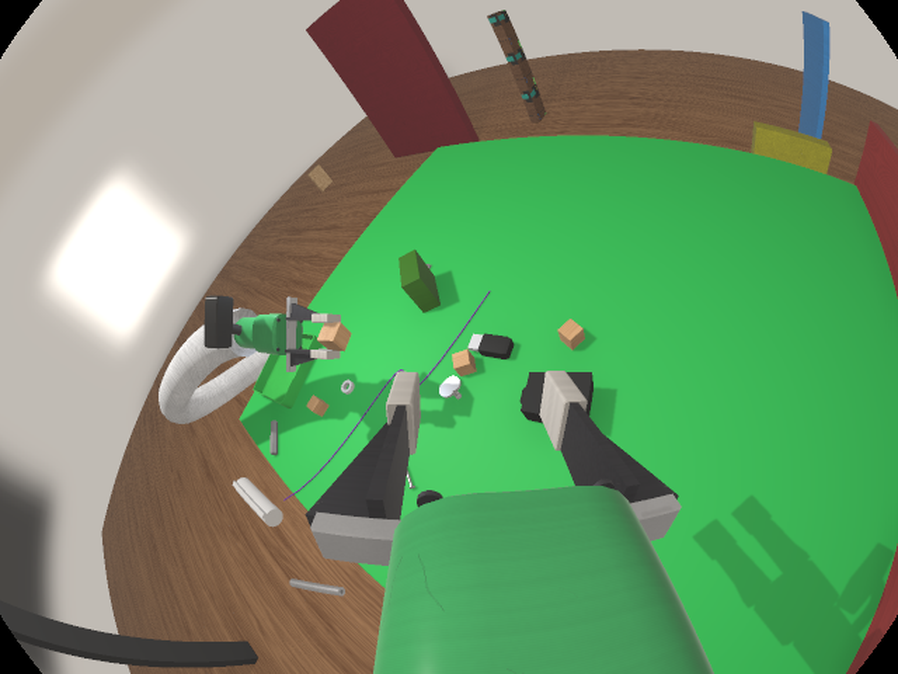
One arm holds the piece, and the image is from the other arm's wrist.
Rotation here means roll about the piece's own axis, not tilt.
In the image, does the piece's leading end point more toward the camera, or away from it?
Toward
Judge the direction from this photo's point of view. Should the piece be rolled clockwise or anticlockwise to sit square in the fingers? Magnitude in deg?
Anticlockwise, 31°
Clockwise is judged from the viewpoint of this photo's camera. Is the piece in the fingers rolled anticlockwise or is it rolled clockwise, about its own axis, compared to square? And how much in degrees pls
Clockwise, 31°
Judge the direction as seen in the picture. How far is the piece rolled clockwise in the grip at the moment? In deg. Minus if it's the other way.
31
